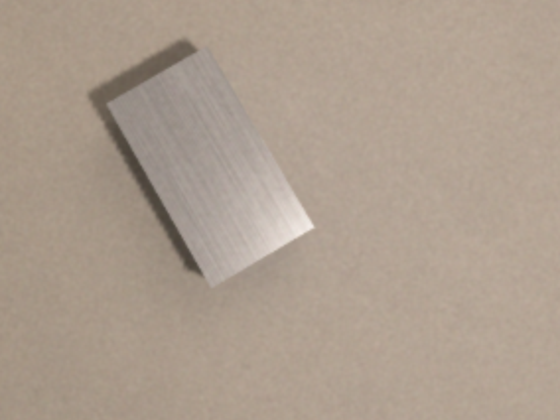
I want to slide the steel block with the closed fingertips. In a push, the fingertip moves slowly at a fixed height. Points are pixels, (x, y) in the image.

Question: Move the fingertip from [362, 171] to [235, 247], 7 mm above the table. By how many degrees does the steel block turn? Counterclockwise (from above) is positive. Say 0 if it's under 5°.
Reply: -51
